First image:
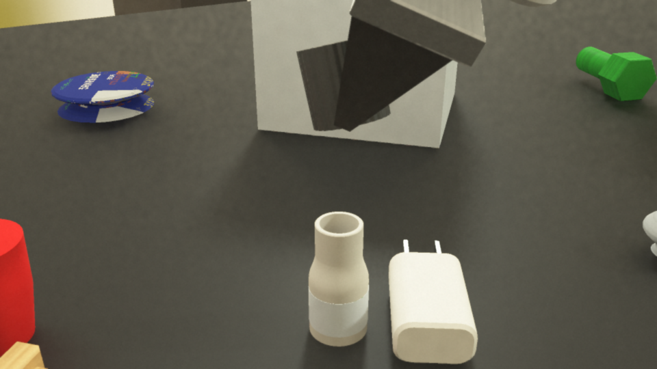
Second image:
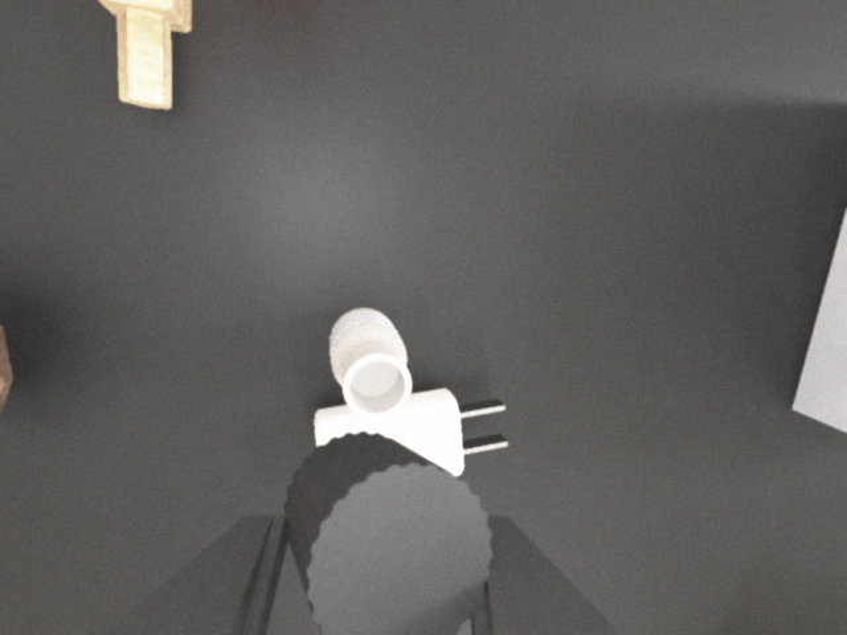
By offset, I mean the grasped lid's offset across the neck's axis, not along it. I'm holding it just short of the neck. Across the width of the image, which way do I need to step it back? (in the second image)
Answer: To the right.
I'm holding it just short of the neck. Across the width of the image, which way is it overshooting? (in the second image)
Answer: To the left.
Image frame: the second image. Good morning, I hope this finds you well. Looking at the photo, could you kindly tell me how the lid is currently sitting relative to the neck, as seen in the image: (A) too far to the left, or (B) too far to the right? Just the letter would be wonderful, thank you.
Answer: A
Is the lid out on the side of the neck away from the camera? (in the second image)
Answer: Yes
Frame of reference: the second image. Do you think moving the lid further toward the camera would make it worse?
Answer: No
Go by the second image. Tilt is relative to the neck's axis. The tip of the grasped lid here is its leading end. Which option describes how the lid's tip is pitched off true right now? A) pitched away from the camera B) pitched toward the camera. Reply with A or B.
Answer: A
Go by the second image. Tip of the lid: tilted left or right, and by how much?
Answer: Left by 13°
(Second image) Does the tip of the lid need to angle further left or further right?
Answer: Further right
